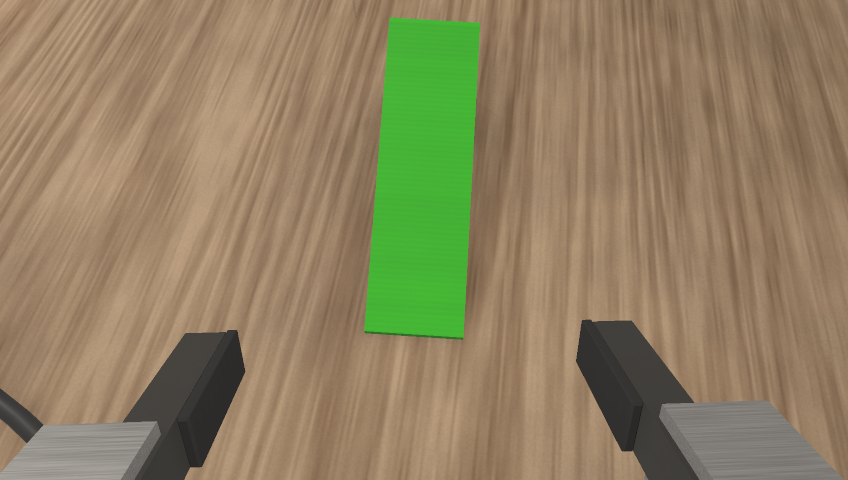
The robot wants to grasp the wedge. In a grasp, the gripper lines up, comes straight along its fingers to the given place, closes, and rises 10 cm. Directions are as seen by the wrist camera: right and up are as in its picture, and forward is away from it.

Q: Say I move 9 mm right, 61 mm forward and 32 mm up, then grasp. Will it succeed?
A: Yes.

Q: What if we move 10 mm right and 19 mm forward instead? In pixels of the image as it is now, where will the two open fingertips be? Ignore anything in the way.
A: [303, 335] and [593, 326]

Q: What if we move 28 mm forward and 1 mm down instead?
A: [276, 332] and [549, 324]
